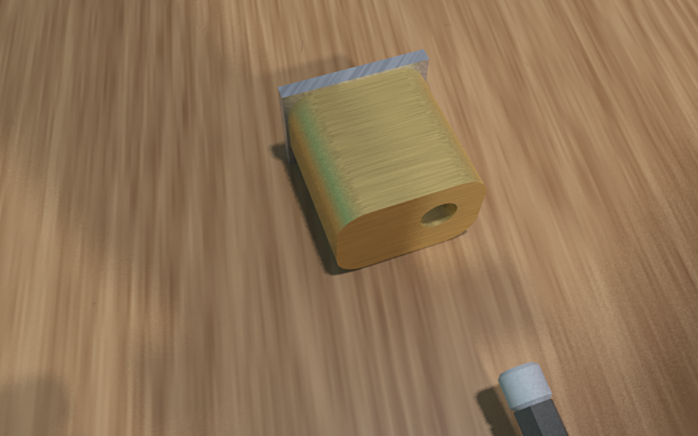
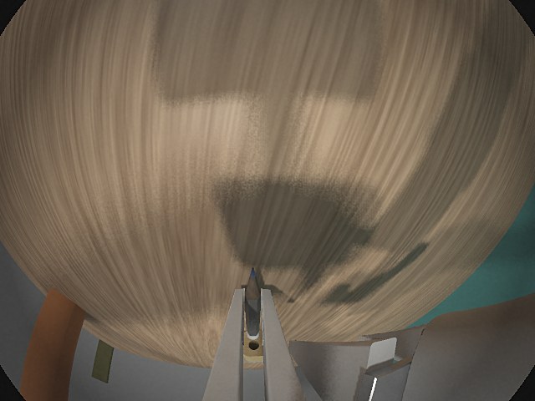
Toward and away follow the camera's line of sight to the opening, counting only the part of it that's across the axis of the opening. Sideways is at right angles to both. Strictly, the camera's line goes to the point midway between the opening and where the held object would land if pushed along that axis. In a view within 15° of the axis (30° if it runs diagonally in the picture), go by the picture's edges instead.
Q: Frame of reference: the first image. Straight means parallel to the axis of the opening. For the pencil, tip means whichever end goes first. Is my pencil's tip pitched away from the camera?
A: No.
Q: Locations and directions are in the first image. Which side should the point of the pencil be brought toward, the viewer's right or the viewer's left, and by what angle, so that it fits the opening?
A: The viewer's left, 4°
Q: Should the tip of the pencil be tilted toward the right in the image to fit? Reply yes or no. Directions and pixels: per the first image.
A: no
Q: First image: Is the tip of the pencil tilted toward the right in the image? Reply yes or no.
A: yes
